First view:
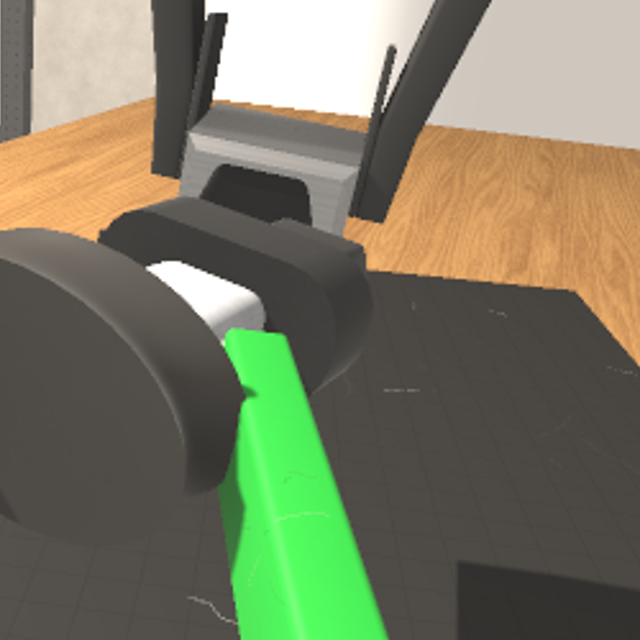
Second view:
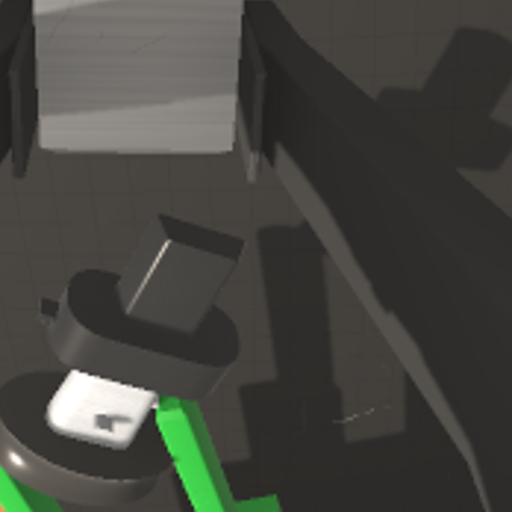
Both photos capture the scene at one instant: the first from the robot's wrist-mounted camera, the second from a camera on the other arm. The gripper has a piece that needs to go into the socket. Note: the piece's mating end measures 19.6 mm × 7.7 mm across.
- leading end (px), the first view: [319, 252]
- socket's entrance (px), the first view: [257, 197]
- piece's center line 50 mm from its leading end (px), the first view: [142, 334]
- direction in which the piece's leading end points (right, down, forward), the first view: [0.57, -0.27, 0.78]
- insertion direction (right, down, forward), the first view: [0.23, -0.39, 0.89]
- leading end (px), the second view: [202, 238]
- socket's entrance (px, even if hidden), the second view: [131, 132]
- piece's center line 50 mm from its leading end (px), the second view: [108, 394]
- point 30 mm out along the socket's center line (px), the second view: [131, 259]
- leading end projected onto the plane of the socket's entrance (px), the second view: [209, 134]
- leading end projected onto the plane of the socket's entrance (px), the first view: [330, 210]
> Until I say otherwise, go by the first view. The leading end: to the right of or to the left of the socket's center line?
right
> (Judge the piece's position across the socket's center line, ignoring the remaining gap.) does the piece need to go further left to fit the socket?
yes
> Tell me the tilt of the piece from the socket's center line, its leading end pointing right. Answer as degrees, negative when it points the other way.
22
